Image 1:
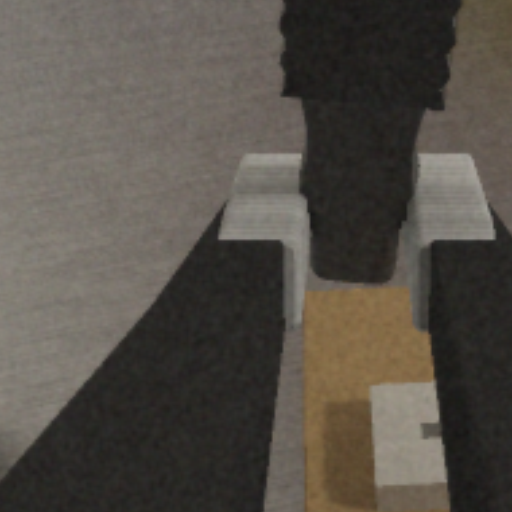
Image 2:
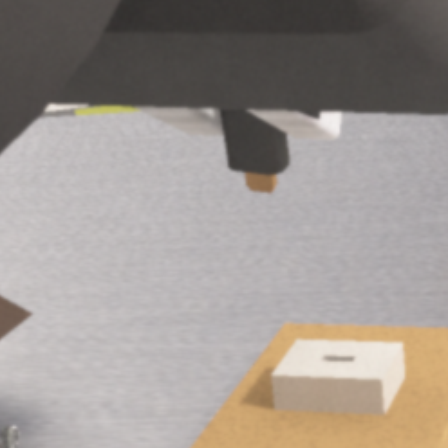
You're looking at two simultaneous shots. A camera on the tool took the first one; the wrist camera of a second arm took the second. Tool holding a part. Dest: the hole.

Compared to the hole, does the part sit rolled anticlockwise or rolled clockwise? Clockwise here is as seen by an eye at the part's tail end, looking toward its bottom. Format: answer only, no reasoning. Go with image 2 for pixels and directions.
Clockwise
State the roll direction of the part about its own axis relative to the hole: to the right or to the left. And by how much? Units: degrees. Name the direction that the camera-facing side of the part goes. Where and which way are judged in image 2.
Left, 7 deg
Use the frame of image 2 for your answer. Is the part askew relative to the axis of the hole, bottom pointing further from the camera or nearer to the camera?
Further
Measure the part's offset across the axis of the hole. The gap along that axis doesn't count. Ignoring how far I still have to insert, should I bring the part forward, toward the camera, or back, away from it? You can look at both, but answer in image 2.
I should bring it forward.
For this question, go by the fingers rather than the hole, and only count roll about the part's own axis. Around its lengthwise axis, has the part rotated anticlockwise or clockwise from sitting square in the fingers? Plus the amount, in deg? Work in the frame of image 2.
Clockwise, 5 deg
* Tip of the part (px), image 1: (352, 278)
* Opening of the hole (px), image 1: (442, 429)
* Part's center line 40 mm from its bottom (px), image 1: (367, 54)
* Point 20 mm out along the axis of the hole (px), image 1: (445, 321)
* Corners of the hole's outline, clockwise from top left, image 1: (420, 423), (461, 421), (463, 436), (422, 438)
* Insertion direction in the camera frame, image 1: [0.03, 0.80, 0.59]
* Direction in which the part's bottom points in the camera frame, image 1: [-0.03, 0.62, 0.78]
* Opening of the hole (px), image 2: (338, 358)
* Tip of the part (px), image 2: (262, 190)
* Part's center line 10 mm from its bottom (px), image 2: (254, 131)
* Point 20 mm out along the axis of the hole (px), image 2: (327, 231)
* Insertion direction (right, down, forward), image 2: [0.09, 0.95, 0.29]
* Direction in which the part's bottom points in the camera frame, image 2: [0.11, 0.84, 0.53]
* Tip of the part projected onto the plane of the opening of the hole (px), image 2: (277, 351)
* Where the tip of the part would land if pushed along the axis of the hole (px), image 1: (358, 420)
